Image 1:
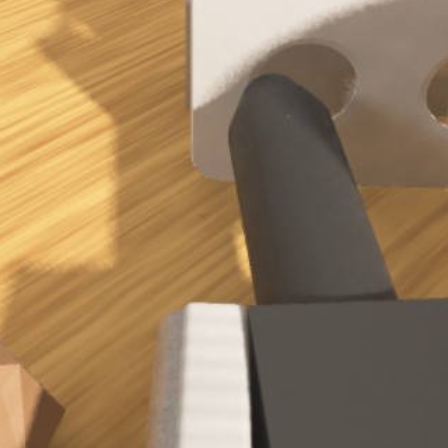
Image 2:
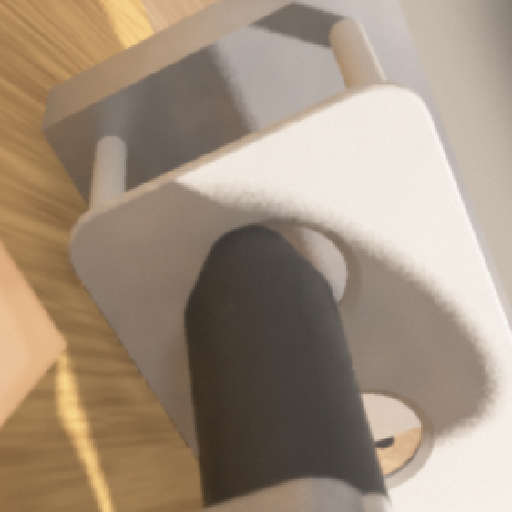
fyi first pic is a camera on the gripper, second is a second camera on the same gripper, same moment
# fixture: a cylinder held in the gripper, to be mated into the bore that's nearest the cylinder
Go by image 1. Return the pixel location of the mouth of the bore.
(306, 90)
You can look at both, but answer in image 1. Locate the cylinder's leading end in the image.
(270, 98)
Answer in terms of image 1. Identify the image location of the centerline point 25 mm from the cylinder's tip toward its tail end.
(293, 181)
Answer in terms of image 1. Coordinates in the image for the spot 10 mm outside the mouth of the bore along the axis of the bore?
(310, 120)
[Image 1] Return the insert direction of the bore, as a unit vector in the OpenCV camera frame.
[0.07, -0.62, 0.78]
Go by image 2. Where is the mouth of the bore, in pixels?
(277, 289)
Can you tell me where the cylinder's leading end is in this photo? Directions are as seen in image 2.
(248, 259)
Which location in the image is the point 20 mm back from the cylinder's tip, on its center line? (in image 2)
(267, 359)
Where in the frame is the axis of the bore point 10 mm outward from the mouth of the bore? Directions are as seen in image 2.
(284, 330)
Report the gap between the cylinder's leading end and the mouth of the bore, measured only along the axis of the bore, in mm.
0.8
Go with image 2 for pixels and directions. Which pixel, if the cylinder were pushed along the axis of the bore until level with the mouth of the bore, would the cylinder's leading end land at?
(248, 256)
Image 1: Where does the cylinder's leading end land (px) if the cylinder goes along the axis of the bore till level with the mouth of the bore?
(270, 95)
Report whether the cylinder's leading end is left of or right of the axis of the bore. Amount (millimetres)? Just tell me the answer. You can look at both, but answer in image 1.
6.9 mm left
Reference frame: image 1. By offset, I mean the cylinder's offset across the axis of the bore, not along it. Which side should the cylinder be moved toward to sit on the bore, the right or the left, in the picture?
right
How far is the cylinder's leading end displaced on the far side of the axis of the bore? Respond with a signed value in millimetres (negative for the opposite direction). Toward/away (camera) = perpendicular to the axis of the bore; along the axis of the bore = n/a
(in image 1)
0.4
